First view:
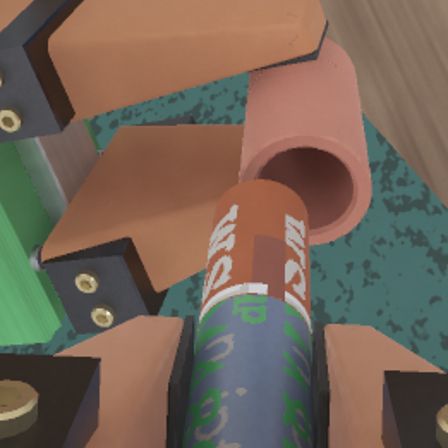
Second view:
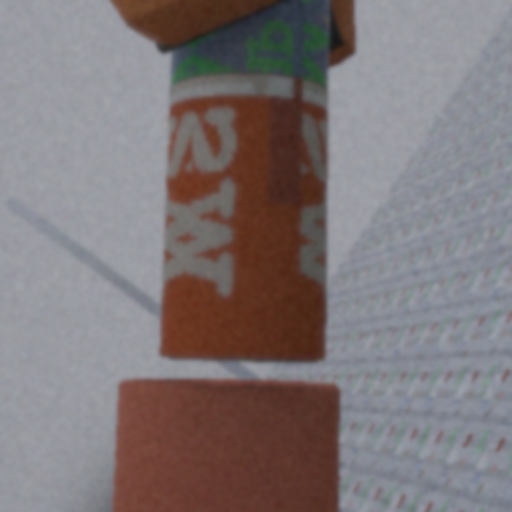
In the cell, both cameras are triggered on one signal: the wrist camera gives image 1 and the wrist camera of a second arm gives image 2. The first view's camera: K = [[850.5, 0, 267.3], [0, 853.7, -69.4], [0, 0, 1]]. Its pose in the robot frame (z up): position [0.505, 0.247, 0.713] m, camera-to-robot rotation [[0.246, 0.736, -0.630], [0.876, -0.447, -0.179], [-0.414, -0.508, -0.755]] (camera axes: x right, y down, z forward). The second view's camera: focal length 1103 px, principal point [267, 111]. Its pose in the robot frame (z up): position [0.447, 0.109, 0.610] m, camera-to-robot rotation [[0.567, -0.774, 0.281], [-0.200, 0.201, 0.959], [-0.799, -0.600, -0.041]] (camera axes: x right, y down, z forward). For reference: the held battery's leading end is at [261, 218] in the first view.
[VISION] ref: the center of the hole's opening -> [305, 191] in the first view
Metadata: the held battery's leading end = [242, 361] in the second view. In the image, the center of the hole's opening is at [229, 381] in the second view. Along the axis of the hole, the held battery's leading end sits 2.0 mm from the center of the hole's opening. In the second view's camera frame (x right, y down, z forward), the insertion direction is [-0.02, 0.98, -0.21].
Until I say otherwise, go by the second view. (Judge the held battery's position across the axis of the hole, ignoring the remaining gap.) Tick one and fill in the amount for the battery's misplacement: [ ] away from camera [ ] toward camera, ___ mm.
Toward camera, 7 mm
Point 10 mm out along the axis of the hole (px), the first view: [305, 235]
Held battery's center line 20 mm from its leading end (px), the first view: [255, 318]
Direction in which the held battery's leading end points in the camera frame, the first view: [0.03, -0.32, 0.95]
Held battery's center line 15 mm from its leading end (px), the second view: [246, 187]
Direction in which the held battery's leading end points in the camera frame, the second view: [-0.02, 0.98, -0.21]
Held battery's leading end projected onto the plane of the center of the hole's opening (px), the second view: [242, 384]
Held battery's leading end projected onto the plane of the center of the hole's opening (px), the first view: [261, 210]
